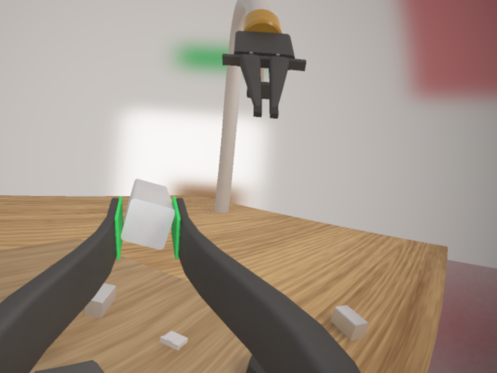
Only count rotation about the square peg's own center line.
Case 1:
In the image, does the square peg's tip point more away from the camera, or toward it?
Away
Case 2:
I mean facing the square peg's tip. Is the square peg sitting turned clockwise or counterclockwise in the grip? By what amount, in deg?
16° counterclockwise
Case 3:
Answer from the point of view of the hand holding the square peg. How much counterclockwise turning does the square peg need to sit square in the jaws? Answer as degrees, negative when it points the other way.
16
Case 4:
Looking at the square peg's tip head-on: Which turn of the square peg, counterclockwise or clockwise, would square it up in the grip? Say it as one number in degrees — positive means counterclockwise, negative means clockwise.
-16
